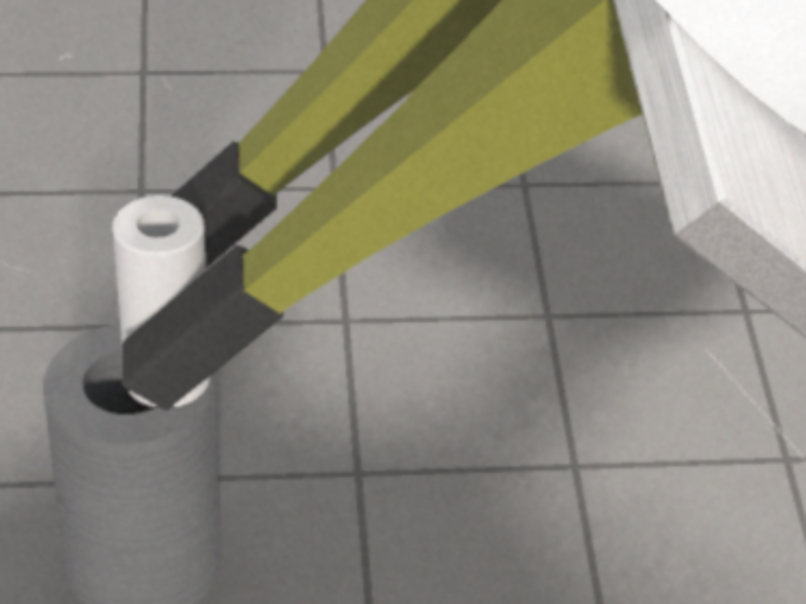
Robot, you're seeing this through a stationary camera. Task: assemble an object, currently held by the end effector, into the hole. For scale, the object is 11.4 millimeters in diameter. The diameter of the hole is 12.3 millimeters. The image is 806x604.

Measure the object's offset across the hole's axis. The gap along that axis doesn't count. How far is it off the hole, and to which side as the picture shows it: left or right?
5.2 mm to the right
